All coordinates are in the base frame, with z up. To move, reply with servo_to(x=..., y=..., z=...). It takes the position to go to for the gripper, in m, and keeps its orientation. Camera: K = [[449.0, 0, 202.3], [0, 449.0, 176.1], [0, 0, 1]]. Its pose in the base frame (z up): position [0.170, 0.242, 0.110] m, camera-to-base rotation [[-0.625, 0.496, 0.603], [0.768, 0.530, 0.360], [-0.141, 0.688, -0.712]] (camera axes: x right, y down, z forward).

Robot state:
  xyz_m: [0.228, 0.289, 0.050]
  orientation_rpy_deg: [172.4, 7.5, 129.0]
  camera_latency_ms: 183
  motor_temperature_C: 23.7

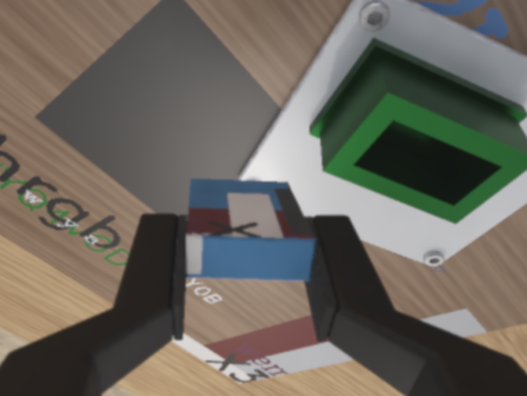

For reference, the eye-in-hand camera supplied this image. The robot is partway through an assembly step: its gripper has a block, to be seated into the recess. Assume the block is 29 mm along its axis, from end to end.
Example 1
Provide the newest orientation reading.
[172.4, 7.5, 129.0]
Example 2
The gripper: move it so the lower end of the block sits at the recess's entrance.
servo_to(x=0.195, y=0.320, z=0.039)
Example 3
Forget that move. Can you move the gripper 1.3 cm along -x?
servo_to(x=0.215, y=0.289, z=0.050)
